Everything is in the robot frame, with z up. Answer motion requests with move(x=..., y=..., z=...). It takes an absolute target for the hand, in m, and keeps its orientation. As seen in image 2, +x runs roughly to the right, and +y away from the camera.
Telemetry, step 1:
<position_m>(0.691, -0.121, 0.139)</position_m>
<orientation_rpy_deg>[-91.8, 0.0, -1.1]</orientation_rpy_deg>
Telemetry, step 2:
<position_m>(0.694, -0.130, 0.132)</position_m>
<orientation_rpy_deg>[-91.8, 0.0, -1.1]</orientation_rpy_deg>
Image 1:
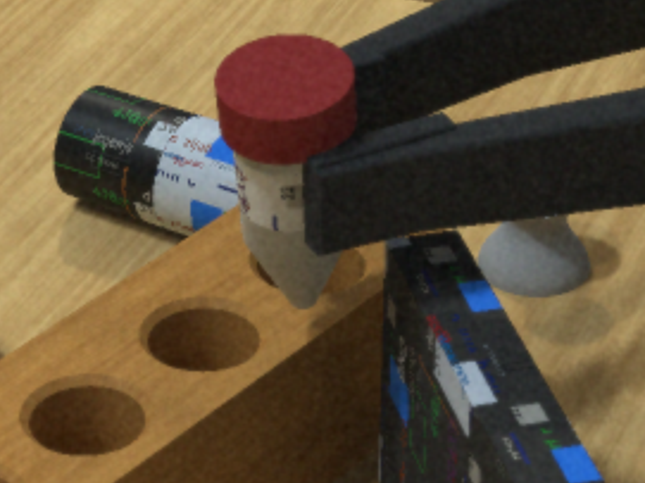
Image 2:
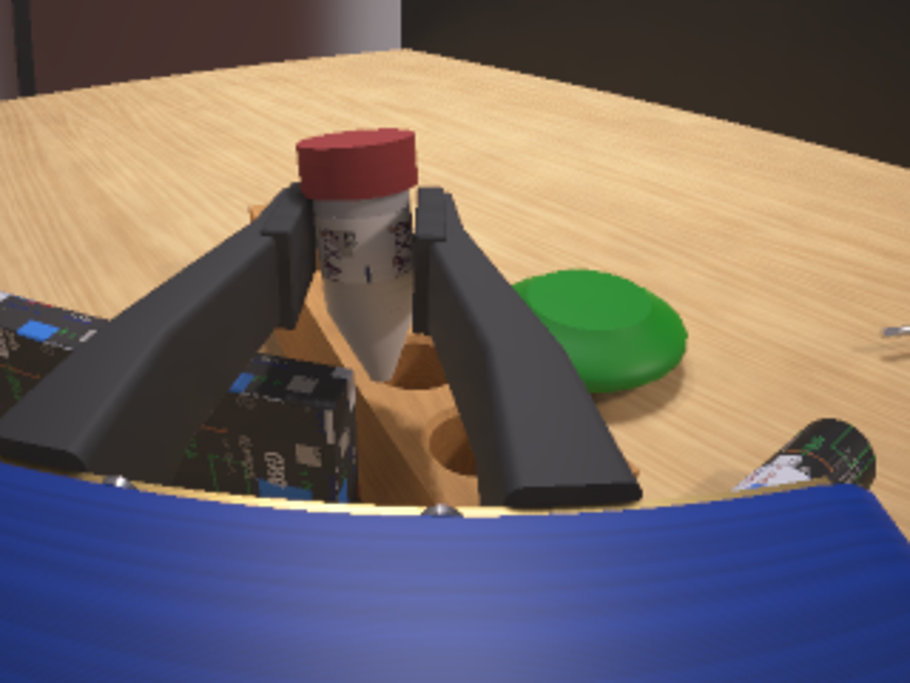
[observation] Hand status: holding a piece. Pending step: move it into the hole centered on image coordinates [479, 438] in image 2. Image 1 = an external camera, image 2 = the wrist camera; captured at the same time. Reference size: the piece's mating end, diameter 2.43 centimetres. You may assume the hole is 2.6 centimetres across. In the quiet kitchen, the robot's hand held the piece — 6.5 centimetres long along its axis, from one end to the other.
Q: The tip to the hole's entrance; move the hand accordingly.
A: move(x=0.720, y=-0.145, z=0.123)

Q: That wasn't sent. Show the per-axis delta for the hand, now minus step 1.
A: (0.003, -0.009, -0.007)

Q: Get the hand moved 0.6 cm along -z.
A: move(x=0.694, y=-0.130, z=0.126)
